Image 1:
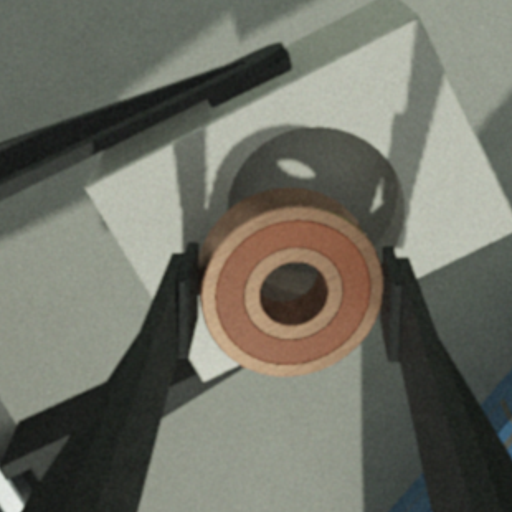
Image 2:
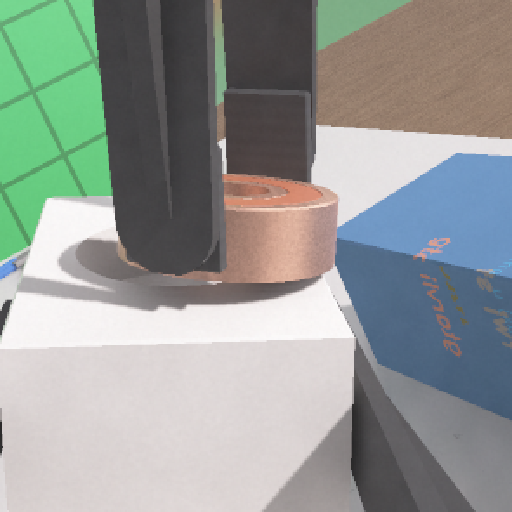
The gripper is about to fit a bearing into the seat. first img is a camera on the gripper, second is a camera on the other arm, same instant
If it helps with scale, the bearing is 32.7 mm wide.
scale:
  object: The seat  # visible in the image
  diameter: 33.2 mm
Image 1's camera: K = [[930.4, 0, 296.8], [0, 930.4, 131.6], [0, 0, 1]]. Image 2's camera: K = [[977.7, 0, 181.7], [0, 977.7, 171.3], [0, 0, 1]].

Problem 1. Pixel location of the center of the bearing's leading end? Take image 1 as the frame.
[285, 270]
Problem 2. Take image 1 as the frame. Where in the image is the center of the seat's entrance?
[316, 212]
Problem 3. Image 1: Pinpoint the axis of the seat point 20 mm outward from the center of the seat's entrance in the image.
[323, 254]
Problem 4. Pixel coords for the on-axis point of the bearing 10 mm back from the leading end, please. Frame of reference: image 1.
[293, 293]
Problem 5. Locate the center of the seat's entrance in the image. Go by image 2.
[178, 248]
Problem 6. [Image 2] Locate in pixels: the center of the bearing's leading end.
[225, 255]
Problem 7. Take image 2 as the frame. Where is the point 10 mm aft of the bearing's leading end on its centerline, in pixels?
[228, 190]
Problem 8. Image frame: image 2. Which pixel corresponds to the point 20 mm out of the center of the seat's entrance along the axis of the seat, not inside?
[176, 127]
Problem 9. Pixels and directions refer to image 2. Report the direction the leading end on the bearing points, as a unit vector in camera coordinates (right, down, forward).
[-0.04, 0.99, 0.14]
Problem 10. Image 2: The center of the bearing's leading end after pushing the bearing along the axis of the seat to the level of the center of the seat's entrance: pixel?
[225, 269]
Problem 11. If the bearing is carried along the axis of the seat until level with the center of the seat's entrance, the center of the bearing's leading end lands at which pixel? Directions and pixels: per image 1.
[284, 265]
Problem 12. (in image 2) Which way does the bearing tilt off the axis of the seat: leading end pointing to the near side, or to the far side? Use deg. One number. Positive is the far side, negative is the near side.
-6
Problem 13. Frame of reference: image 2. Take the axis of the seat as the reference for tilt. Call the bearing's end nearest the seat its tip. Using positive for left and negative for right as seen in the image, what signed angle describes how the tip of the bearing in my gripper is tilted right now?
3°
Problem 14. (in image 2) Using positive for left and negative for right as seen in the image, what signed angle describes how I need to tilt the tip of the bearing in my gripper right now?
-3°
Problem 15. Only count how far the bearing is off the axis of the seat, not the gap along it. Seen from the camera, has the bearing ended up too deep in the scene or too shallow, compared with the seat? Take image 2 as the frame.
Too shallow
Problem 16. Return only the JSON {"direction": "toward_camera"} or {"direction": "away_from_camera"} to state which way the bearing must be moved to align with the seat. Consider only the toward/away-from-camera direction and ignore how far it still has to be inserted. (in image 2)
{"direction": "away_from_camera"}
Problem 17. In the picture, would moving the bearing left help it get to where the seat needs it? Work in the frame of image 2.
Yes
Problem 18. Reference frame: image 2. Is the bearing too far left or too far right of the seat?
right
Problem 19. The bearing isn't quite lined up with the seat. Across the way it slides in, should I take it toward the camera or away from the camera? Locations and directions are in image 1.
toward
